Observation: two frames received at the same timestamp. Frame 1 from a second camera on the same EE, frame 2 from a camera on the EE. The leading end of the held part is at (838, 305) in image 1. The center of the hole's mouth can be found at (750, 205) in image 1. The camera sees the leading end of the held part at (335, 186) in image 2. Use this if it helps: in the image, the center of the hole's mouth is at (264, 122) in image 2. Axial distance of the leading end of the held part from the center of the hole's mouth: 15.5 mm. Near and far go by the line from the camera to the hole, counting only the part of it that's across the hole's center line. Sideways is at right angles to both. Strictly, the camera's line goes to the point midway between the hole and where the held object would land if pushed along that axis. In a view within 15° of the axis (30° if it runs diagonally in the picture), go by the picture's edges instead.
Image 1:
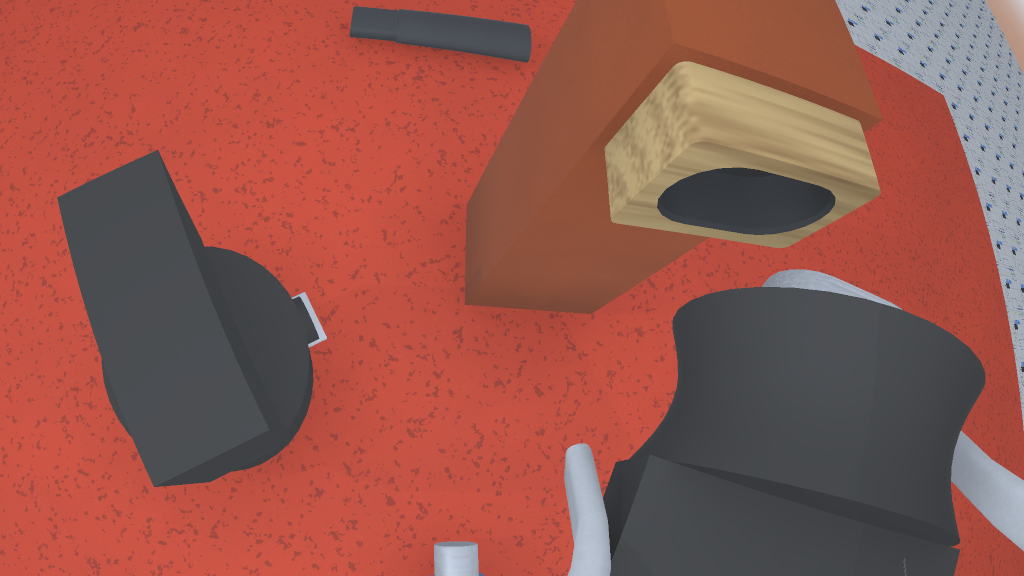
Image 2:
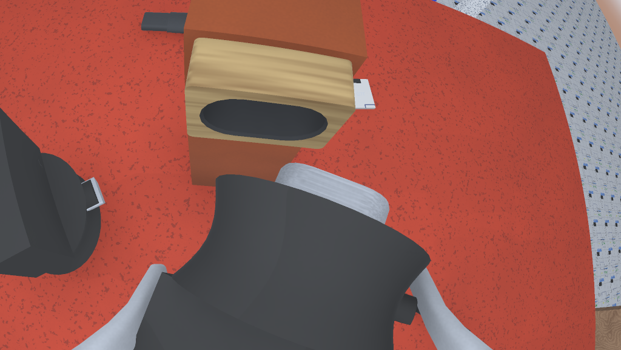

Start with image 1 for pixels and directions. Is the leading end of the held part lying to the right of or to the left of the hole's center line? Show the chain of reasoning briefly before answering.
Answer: Leading end at (838, 305), hole at (750, 205)
Gap along the axis ≈ 15.5 mm
Pushed straight in, it lands at (823, 226)
Its miss has a component of 67.1 px to the right
Scale that way ≈ 5.44 px/mm
Offset = 67.1 / 5.44 = 12.3 mm
=> right
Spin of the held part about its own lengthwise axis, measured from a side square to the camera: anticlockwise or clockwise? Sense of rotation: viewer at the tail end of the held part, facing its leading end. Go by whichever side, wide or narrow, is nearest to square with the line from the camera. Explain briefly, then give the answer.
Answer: Across its leading end, its midline runs from (770, 277) to (898, 331)
Square to the camera, that would run from (763, 293) to (913, 318)
So it's rolled about 28° clockwise
=> clockwise
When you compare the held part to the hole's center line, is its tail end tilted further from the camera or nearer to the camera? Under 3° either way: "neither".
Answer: nearer
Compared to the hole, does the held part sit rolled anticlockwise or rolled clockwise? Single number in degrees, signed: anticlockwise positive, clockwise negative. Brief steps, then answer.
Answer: Across its leading end, its midline runs from (770, 277) to (898, 331)
Matched to the hole, that would run from (783, 270) to (884, 336)
So it's rolled about 16° anticlockwise
=> 16
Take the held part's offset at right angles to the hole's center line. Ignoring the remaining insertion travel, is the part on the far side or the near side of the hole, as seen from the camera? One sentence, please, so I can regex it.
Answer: It is on the far side.
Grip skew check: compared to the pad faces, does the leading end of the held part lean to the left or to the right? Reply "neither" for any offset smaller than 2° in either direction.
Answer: right
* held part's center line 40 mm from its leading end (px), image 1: (787, 527)
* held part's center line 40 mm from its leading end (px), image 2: (278, 331)
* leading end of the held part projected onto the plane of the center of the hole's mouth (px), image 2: (334, 133)
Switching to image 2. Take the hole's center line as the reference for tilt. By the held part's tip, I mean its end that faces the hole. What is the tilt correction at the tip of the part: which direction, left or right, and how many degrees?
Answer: Left, 22°
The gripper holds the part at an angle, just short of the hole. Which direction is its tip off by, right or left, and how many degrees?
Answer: Right, 22 degrees
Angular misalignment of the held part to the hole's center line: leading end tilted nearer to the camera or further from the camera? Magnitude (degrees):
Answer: further, 1°
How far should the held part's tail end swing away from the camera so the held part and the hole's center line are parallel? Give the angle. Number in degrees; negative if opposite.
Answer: 1
